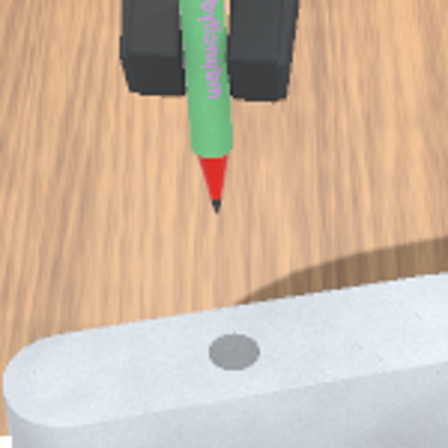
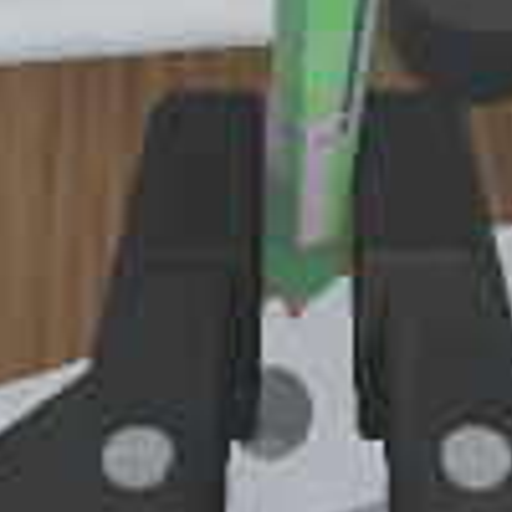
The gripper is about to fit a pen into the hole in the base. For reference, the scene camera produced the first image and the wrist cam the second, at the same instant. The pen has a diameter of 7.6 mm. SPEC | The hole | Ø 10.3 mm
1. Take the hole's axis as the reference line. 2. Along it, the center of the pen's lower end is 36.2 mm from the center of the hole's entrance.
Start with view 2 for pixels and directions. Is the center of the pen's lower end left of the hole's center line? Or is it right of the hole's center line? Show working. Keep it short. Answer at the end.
Lower end at [293, 317], hole at [270, 412]
Gap along the axis ≈ 36.2 mm
Pushed straight in, it lands at [294, 421]
Its miss has a component of 24.2 px right
Scale that way ≈ 8.37 px/mm
Offset = 24.2 / 8.37 = 2.9 mm
Answer: Right

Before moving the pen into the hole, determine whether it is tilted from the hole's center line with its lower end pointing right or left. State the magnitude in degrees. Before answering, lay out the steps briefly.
Lower end at [293, 317]
50 mm back along its center line: [314, 110]
If it were straight, that would be at [289, 108]
The difference has a component of 24.6 px right
At about 12.08 px/mm, that's 24.6 / 12.08 = 2.0 mm
Its back end leans asin(2.0 / 50) = 2° that way, so its lower end points left
Answer: 2° left

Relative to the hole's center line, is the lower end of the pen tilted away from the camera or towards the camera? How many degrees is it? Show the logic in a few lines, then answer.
Lower end at [293, 317]
50 mm back along its center line: [314, 110]
If it were straight, that would be at [289, 108]
The difference has a component of 2.7 px towards the camera
At about 11.76 px/mm, that's 2.7 / 11.76 = 0.2 mm
Its back end leans asin(0.2 / 50) = 0° that way
Answer: 0°

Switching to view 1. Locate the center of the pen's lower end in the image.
[217, 212]

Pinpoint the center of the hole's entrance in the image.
[234, 352]

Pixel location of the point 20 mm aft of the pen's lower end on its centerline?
[211, 128]

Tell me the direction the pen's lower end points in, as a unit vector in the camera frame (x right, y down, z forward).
[-0.01, 0.74, 0.67]

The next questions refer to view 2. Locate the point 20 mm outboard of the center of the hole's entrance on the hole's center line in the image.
[267, 357]

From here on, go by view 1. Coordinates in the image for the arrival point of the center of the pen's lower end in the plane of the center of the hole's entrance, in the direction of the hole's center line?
[219, 347]

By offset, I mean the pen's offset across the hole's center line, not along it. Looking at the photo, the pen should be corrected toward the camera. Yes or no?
Yes

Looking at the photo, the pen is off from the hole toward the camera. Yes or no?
No

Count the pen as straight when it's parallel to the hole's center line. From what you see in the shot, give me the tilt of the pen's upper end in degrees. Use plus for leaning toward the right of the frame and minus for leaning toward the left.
-2°

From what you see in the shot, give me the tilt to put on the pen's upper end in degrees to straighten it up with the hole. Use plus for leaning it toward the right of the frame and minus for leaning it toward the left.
2°
